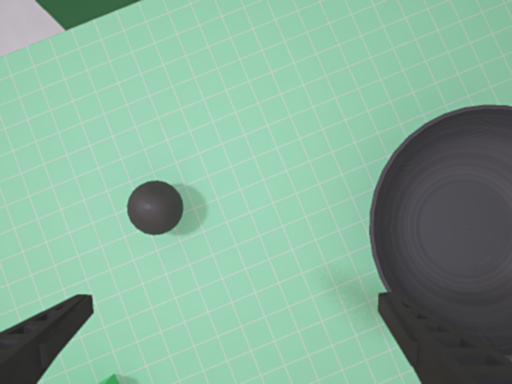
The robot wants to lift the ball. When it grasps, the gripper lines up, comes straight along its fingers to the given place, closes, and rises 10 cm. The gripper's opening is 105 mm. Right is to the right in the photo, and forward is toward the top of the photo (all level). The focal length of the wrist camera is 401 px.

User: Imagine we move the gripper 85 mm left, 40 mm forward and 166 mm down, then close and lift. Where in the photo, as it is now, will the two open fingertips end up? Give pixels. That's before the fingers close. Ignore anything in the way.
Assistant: (75, 210) and (207, 209)

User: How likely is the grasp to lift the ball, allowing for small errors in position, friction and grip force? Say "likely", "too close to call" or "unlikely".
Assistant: likely

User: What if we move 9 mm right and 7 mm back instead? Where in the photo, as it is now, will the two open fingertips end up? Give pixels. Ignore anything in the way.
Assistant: (118, 322) and (403, 320)

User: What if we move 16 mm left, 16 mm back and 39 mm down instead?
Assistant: (93, 320) and (318, 319)

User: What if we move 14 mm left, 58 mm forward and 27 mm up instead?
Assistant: (19, 134) and (352, 130)

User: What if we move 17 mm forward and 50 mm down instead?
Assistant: (136, 248) and (347, 246)

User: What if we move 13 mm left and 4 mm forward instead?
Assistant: (60, 292) and (343, 290)

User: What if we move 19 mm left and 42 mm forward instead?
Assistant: (48, 190) and (324, 187)
